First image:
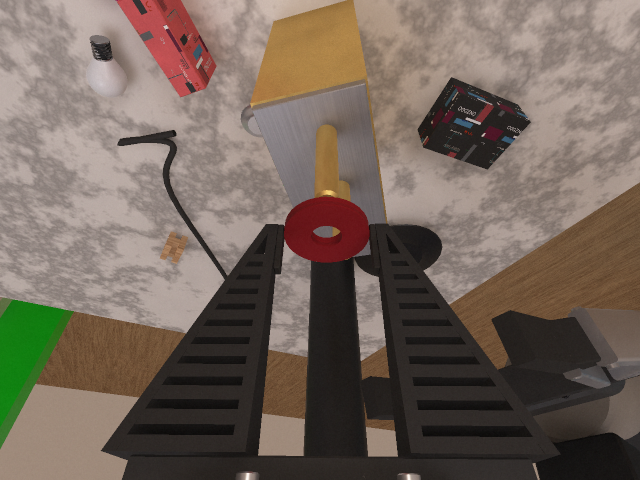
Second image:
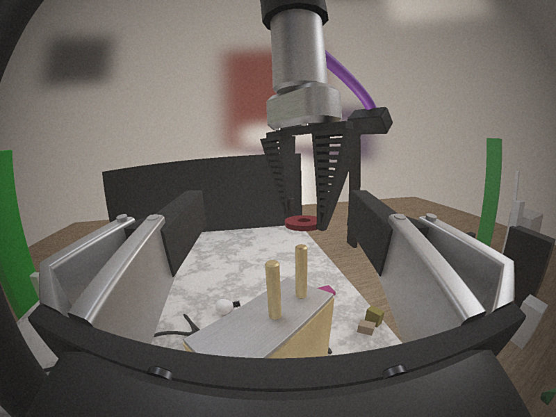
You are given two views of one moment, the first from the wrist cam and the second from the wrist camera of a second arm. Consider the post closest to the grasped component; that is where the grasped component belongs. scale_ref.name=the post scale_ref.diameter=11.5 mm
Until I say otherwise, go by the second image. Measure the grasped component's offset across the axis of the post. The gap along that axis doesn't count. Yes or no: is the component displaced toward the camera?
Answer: No
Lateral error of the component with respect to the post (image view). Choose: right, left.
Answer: Right
